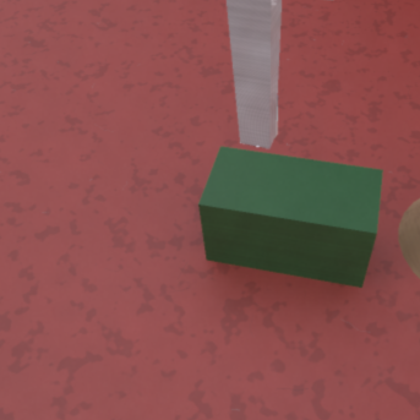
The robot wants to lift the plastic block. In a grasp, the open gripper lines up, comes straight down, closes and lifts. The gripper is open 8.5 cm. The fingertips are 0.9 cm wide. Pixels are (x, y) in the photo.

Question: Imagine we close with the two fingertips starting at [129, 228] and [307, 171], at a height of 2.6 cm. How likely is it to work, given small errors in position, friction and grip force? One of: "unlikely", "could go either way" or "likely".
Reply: unlikely
